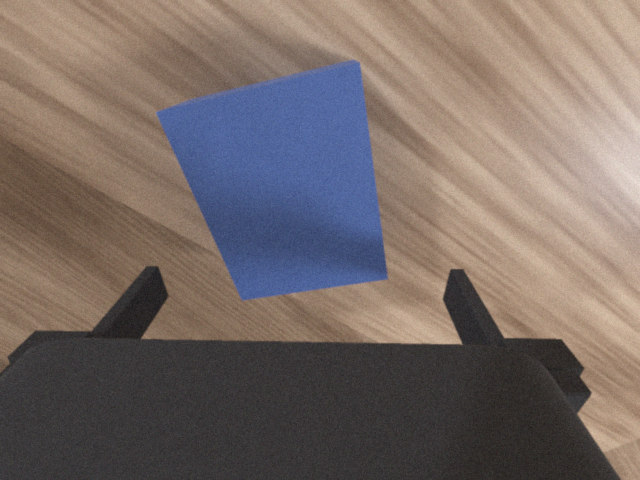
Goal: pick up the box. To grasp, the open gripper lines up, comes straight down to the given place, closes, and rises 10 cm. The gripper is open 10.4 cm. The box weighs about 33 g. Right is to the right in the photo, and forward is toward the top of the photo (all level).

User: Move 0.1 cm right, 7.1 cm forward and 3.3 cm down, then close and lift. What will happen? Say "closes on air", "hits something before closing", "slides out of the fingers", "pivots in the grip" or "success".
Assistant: slides out of the fingers

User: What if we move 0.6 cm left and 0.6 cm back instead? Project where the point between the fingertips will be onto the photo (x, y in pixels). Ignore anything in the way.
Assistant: (287, 296)

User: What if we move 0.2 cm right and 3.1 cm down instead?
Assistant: (312, 240)
